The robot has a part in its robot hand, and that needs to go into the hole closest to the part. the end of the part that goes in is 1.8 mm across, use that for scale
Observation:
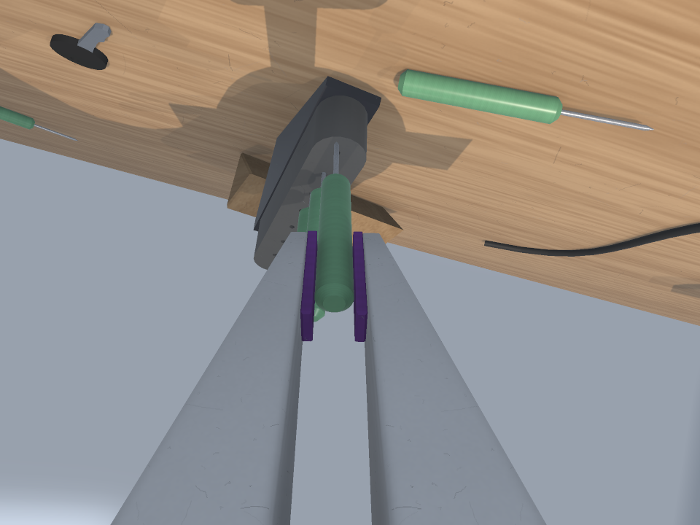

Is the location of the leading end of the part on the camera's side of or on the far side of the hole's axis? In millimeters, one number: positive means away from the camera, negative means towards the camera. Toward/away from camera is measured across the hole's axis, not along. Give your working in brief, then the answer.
Leading end at (336, 142), hole at (336, 152)
Gap along the axis ≈ 3.8 mm
Pushed straight in, it lands at (337, 134)
Its miss has a component of 17.7 px towards the camera
Scale that way ≈ 1.92 px/mm
Offset = 17.7 / 1.92 = 9.2 mm
Answer: -9.2

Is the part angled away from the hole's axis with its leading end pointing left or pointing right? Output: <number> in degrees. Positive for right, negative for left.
-1

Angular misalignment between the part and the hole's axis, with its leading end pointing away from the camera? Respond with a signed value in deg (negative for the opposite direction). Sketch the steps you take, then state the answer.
If it were straight, the part would be seen about 44° from end-on
It's seen about 24° from end-on
Its rear end leans 44 - 24 = 20° towards the camera, so its leading end points away from the camera
Answer: 20
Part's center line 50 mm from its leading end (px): (335, 214)
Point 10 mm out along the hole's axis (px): (335, 171)
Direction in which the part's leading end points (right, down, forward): [-0.01, -0.61, 0.80]
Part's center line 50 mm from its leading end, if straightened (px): (328, 254)
